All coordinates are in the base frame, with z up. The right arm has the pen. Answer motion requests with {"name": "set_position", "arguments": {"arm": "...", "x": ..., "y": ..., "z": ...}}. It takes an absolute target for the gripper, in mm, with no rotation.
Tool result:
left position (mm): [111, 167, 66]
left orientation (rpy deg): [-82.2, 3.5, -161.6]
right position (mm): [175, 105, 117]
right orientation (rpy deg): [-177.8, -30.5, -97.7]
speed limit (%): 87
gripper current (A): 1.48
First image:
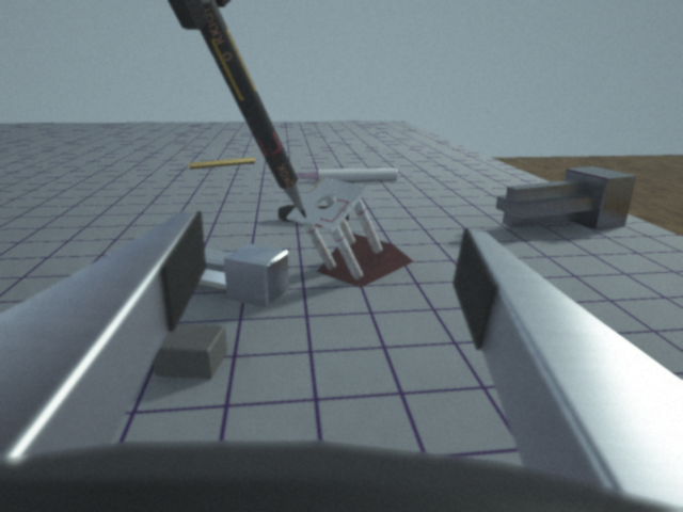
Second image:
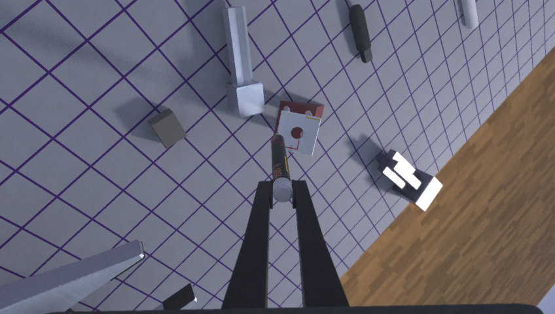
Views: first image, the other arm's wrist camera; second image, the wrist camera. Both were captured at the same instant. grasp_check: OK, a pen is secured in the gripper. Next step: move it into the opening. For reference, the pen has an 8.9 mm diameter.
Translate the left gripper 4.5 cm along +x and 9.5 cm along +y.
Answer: {"name": "set_position", "arguments": {"arm": "left", "x": 156, "y": 262, "z": 66}}
